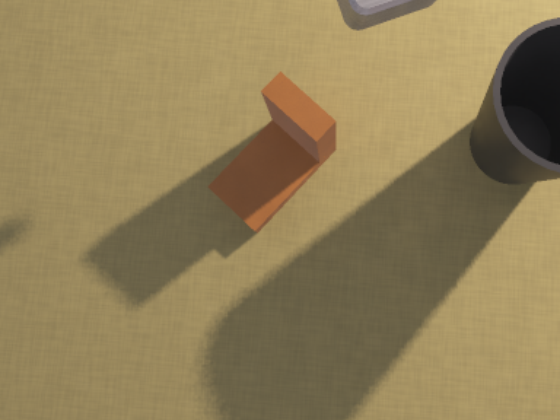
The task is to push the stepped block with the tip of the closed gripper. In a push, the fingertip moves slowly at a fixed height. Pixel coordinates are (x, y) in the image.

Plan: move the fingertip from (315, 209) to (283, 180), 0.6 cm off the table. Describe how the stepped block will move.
It slides, and turns clockwise by about 20° (seen from above).
